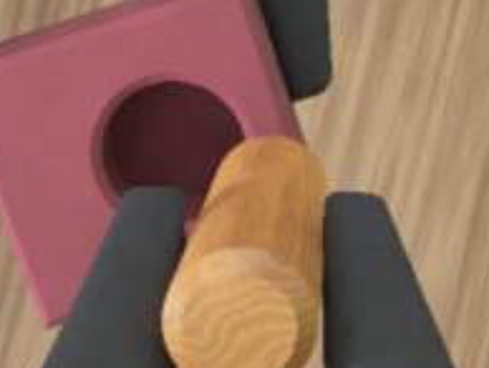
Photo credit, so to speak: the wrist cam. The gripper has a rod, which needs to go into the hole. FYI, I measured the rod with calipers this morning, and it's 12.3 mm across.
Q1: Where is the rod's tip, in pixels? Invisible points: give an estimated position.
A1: [272, 188]
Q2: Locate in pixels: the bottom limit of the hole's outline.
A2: [174, 225]
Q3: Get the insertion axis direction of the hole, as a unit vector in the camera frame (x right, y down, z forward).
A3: [-0.02, -0.26, 0.97]
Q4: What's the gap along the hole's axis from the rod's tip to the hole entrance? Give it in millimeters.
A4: Hard to tell from nearly end-on: about 0 to 16 mm. A side view would settle it.
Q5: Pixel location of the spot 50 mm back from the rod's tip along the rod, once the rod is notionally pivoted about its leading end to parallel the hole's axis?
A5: [276, 331]
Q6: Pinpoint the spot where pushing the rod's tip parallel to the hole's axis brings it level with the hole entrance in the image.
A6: [272, 187]
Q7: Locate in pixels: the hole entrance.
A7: [173, 154]
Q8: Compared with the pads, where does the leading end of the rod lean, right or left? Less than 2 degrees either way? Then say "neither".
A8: right
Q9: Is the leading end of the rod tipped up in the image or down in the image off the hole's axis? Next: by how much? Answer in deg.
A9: down, 1 degree
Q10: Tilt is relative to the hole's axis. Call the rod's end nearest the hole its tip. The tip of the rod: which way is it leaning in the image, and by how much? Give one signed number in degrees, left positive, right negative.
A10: -3°
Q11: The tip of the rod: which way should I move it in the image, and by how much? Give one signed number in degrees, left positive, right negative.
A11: 3°
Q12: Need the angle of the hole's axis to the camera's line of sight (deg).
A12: 12 degrees
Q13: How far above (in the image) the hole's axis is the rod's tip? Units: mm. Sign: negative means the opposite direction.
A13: -3.6
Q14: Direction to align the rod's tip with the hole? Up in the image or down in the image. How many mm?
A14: up, 3.6 mm
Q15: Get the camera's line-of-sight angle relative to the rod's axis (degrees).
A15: 12 degrees
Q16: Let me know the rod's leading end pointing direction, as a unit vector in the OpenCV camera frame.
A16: [0.04, -0.24, 0.97]
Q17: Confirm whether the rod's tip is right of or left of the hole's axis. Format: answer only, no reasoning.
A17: right
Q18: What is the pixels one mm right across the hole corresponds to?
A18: 9.2
